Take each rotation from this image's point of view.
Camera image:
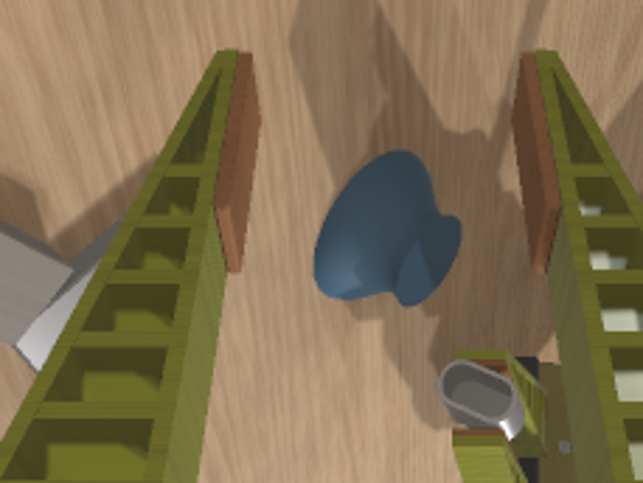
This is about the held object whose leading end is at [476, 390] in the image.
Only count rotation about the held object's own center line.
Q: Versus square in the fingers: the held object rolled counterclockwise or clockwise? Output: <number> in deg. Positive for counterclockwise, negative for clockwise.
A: -24
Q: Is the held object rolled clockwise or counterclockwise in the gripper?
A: Clockwise
